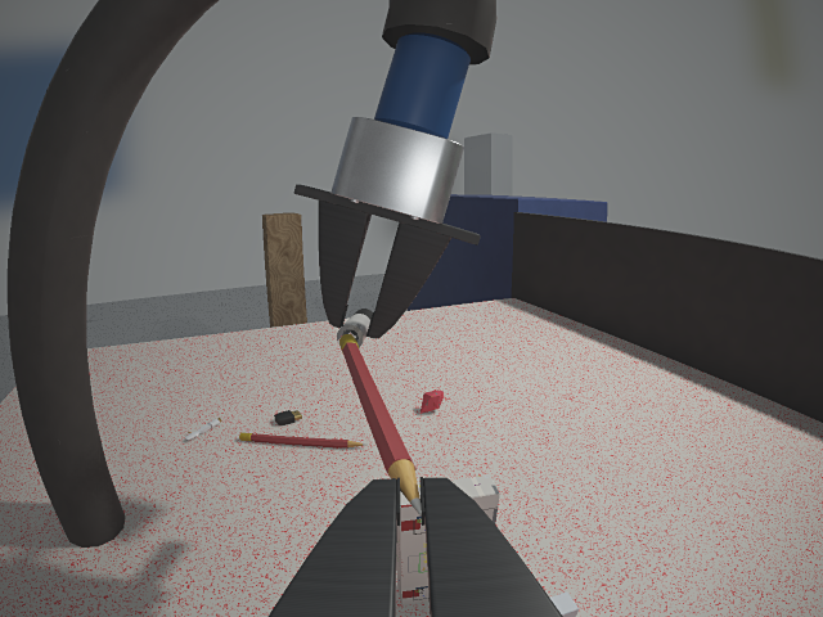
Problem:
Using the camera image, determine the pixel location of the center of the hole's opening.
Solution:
[349, 337]
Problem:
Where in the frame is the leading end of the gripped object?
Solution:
[347, 341]
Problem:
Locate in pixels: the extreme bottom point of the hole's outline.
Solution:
[350, 346]
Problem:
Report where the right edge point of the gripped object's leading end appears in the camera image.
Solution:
[353, 341]
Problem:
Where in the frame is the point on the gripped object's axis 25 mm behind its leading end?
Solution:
[353, 356]
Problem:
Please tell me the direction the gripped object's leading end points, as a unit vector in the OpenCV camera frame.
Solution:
[-0.24, -0.23, 0.94]
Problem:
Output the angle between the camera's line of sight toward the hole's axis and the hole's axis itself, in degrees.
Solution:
17
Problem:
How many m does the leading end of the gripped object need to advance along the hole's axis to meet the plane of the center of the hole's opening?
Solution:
Unclear from this far: about 0.0000 to 0.0170 m. A closer look would settle it.
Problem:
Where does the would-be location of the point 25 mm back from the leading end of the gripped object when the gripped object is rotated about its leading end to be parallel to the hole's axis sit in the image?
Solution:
[338, 353]
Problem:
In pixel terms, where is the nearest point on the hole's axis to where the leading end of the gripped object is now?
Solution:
[347, 341]
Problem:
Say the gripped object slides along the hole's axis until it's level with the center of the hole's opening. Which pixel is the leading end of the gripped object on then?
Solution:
[349, 338]
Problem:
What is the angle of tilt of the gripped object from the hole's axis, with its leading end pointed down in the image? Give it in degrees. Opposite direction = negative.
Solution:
-5
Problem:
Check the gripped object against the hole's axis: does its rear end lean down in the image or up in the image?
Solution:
down
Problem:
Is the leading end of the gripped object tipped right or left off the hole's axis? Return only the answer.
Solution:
left
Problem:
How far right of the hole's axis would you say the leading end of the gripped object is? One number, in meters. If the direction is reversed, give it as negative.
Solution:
0.0000
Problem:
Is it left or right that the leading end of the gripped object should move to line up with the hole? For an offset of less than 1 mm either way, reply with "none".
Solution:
none
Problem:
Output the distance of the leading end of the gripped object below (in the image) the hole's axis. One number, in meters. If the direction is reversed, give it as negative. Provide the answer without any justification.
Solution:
0.0002
